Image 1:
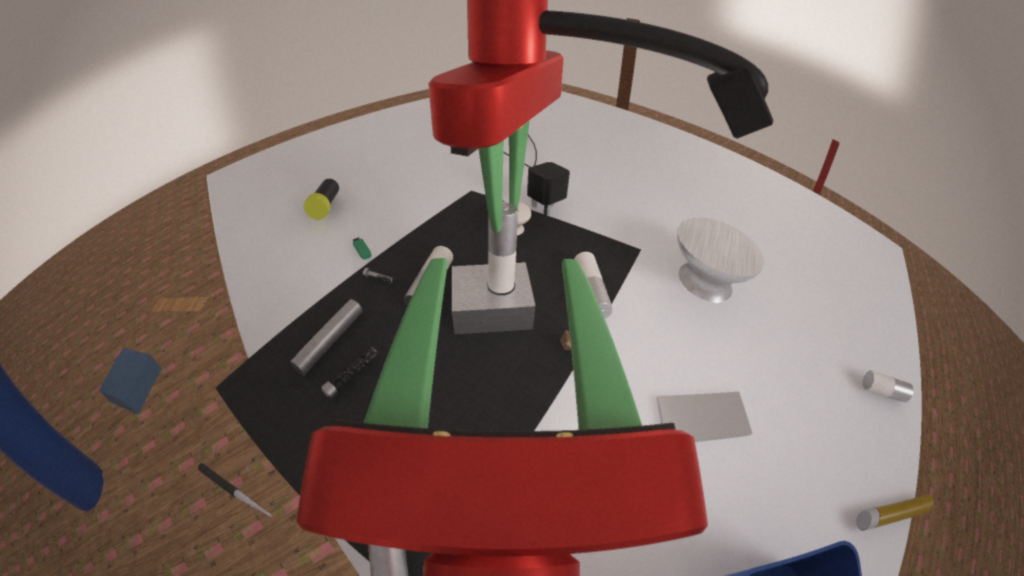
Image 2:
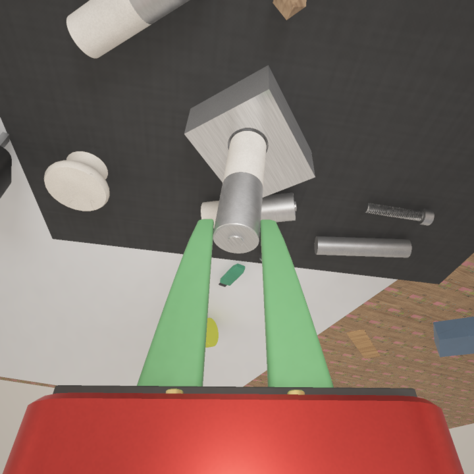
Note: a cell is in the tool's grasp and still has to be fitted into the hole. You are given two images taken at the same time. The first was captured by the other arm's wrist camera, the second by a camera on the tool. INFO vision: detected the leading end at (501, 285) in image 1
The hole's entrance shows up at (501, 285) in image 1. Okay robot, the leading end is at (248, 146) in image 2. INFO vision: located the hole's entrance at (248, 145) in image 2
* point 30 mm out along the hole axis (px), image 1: (501, 256)
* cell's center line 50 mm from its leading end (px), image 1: (502, 232)
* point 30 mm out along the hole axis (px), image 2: (246, 179)
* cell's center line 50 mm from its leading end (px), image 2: (239, 208)
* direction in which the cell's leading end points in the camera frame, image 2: [0.10, -0.77, 0.63]
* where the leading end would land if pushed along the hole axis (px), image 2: (248, 145)
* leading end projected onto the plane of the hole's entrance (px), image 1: (501, 285)

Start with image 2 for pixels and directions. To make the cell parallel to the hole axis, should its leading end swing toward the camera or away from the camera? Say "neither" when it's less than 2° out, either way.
neither

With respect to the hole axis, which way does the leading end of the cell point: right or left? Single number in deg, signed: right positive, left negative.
+3.1

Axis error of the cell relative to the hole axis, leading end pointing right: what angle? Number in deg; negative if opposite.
+3.1

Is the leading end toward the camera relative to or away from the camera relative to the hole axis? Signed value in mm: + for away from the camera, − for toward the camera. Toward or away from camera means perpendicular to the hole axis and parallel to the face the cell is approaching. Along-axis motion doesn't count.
0.0

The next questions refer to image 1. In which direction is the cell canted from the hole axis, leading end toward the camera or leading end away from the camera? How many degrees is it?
toward, 3.0°

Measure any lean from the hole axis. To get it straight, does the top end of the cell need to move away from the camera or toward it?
Toward
